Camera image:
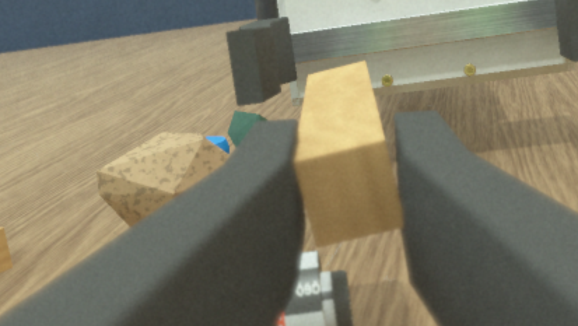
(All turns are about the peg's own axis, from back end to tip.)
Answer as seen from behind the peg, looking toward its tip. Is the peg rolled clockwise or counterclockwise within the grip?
Counterclockwise
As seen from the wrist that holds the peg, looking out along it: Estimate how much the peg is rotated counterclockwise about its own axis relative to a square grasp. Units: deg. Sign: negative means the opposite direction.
10
